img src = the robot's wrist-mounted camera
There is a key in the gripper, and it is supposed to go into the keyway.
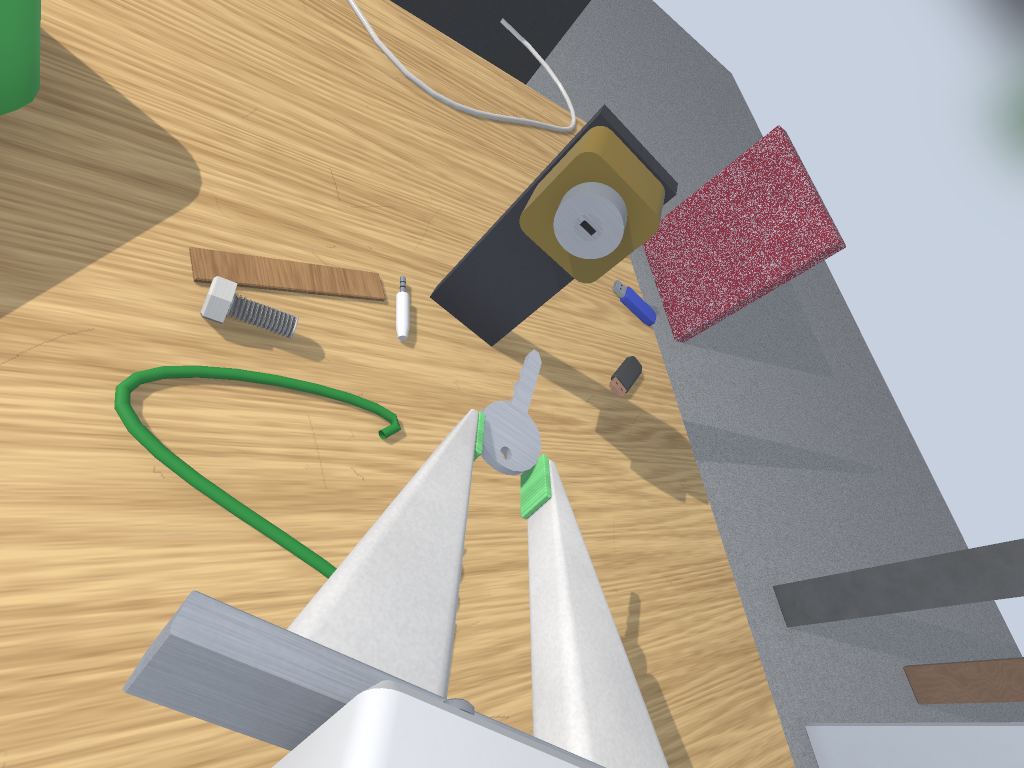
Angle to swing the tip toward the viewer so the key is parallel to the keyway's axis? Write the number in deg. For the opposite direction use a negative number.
-1.2

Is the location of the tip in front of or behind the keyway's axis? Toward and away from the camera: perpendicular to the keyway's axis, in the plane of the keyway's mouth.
Behind

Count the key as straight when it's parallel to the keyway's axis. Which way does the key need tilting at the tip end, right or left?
Right

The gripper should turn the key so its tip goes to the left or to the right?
So the tip goes to the right.
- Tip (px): (534, 352)
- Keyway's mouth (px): (588, 227)
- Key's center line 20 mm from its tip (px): (521, 395)
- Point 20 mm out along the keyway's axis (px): (579, 252)
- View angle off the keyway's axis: 29.7 degrees
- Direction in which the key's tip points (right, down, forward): [0.23, -0.73, 0.65]
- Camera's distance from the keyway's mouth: 24.7 cm
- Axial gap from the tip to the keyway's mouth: 80.1 mm
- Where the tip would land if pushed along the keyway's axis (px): (578, 234)
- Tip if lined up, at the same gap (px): (545, 346)
